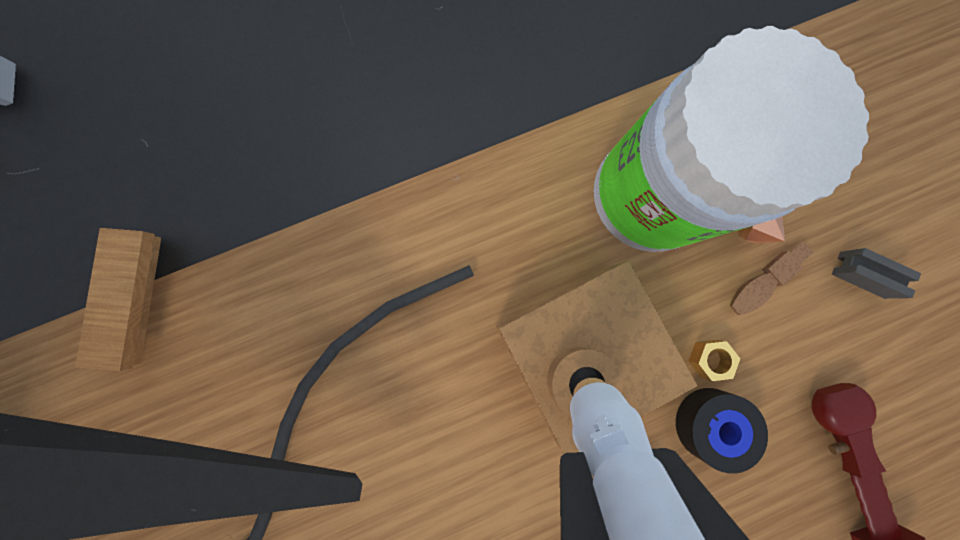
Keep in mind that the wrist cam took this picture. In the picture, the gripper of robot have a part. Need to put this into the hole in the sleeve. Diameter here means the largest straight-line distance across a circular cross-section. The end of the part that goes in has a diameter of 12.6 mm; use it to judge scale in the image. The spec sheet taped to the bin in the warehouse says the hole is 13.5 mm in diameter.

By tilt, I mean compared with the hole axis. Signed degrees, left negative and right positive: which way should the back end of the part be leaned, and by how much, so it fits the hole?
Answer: +3°
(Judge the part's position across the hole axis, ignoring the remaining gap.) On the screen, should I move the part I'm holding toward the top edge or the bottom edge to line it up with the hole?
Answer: top
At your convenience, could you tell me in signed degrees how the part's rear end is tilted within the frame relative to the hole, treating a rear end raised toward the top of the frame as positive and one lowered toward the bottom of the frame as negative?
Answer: -20°
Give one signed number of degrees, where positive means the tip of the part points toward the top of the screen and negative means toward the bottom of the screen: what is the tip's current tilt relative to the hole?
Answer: 20
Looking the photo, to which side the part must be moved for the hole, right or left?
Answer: Right
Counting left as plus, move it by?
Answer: -0.6 mm
